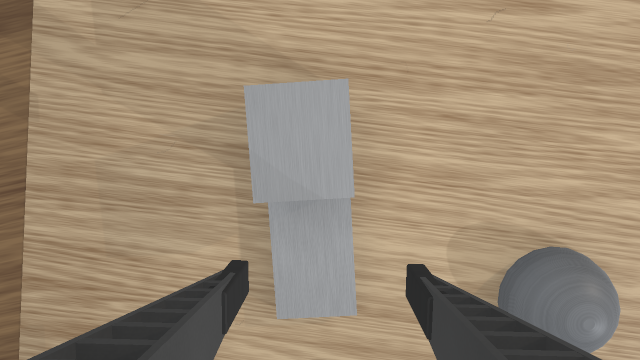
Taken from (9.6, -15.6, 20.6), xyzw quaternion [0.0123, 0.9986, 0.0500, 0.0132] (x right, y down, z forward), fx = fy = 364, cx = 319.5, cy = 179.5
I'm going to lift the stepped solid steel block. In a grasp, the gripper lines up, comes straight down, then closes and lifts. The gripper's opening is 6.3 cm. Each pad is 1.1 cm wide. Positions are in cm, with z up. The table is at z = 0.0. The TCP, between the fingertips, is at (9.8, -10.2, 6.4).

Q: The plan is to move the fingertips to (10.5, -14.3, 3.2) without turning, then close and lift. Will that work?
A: Yes.

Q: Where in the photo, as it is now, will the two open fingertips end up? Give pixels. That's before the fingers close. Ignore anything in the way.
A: (245, 171) and (376, 173)

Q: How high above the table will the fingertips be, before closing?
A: 3.2 cm

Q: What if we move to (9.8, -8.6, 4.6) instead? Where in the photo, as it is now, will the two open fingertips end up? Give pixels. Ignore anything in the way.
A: (259, 297) and (397, 300)

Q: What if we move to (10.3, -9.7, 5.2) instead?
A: (245, 278) and (389, 281)

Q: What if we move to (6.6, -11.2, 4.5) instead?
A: (329, 238) and (469, 241)

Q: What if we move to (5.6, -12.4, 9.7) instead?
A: (359, 244) and (568, 248)

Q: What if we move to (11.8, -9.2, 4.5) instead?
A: (216, 283) and (353, 286)

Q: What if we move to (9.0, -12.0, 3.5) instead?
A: (278, 218) and (411, 221)

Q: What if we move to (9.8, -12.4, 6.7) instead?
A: (245, 225) and (407, 228)
